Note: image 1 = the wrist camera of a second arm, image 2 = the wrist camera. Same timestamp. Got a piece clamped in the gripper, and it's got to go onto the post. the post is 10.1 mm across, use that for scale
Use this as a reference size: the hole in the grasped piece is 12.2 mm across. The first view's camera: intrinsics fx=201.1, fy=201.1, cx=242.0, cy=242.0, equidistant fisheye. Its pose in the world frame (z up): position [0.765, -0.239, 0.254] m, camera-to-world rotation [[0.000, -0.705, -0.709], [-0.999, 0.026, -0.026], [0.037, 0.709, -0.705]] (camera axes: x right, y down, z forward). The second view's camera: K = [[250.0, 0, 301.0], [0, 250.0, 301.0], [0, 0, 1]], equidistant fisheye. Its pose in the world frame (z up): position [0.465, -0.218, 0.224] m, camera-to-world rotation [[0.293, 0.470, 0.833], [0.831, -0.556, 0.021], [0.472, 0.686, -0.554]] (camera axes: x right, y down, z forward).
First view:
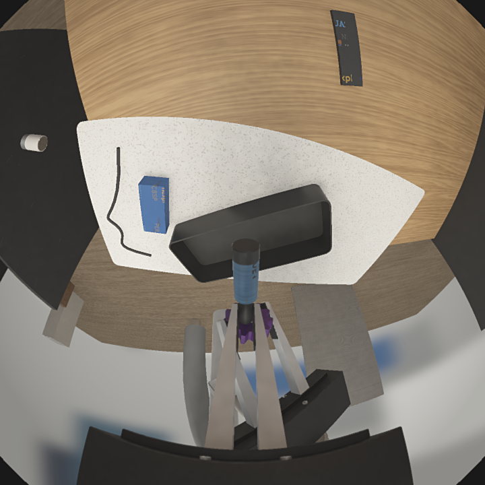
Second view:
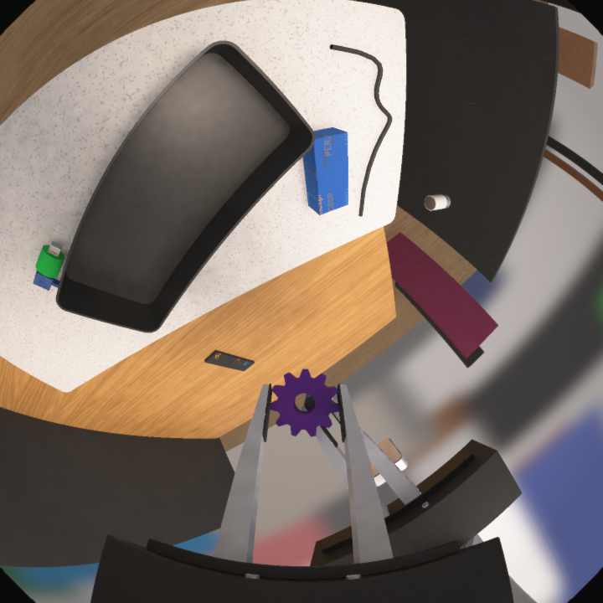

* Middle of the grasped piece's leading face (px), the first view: (248, 317)
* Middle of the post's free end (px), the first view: (245, 319)
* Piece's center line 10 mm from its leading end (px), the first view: (247, 325)
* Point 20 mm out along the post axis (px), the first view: (245, 333)
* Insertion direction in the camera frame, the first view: [-0.01, -0.88, -0.48]
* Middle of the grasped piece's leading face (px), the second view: (305, 401)
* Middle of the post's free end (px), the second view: (312, 404)
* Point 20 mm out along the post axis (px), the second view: (308, 409)
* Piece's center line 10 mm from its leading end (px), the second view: (304, 403)
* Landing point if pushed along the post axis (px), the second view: (305, 400)
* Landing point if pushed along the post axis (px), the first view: (248, 315)

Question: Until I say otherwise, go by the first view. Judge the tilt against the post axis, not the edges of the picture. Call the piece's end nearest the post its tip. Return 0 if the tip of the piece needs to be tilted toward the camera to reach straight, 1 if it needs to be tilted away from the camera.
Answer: 0

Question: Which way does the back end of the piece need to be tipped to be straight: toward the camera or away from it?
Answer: The back end needs to be tipped away from the camera.

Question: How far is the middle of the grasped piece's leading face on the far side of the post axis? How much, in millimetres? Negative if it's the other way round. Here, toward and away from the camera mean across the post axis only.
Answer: 4

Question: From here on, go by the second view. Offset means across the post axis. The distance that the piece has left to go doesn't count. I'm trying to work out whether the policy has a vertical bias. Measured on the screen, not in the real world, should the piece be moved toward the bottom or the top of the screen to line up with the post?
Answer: Bottom

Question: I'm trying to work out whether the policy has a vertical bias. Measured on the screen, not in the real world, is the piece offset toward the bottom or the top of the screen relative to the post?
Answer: Top
